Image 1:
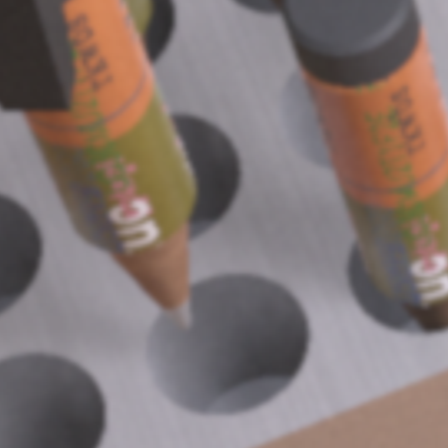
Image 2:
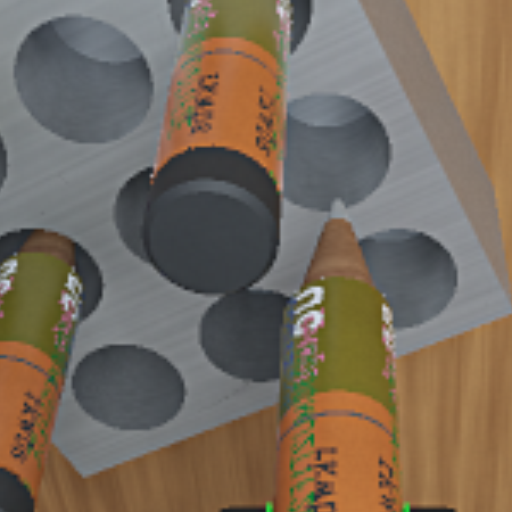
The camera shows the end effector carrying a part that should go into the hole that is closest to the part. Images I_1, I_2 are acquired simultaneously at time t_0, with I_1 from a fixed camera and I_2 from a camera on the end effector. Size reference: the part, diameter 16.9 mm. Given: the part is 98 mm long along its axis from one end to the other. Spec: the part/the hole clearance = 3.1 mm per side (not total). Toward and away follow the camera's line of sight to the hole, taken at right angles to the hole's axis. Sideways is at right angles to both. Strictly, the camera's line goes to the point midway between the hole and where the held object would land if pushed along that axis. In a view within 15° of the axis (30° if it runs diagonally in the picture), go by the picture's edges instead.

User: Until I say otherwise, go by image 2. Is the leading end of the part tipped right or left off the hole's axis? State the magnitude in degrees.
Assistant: 0.0°

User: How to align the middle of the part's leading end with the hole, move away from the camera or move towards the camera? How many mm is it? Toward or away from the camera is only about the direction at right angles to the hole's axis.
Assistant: towards, 3.9 mm

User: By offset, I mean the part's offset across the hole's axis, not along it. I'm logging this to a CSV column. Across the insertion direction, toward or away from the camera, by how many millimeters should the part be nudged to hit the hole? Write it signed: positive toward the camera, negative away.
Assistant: 3.9

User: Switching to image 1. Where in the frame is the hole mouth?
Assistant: [228, 343]

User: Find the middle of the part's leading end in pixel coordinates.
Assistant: [183, 323]

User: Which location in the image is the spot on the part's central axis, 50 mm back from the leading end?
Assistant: [103, 130]

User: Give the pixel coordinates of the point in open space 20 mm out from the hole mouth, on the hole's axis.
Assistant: [199, 271]

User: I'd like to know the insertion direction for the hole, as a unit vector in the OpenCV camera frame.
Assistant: [0.07, 0.54, 0.84]

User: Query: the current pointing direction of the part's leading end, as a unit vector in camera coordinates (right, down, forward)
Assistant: [0.07, 0.54, 0.84]

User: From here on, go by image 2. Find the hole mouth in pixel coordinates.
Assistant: [324, 154]

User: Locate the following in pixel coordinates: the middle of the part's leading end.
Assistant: [337, 203]

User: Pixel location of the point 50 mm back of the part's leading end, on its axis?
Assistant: [337, 393]

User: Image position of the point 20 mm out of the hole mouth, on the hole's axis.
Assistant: [324, 217]

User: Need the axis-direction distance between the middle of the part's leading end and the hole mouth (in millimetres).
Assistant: 9.5 mm

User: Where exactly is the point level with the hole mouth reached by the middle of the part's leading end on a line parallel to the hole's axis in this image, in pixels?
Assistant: [337, 174]

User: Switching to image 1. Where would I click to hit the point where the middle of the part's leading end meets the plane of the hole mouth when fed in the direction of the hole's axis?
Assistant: [198, 357]
